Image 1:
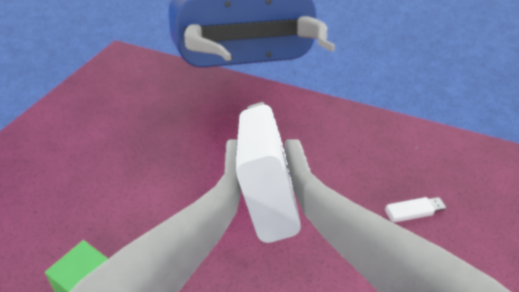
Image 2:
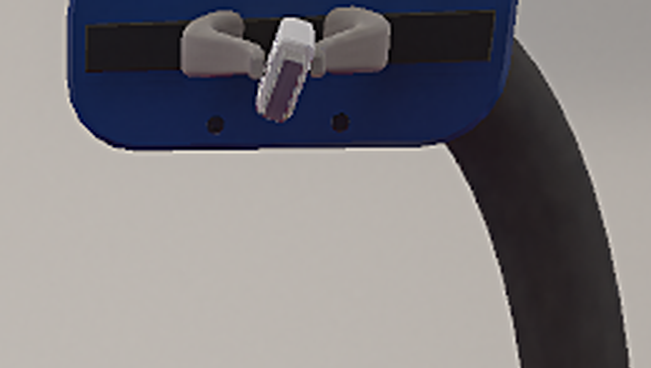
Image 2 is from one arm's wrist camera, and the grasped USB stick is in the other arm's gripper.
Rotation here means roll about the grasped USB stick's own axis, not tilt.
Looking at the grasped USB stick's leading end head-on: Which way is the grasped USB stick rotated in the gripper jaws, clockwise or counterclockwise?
clockwise

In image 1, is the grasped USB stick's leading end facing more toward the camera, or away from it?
away
